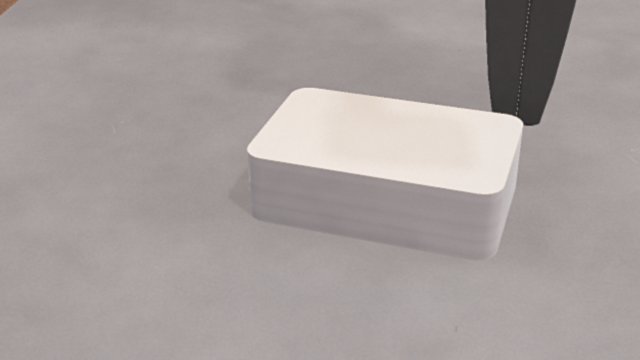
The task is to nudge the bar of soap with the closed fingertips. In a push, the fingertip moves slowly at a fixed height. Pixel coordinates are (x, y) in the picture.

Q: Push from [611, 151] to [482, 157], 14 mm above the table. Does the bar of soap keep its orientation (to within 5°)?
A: Yes.

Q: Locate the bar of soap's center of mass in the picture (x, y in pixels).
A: [386, 167]
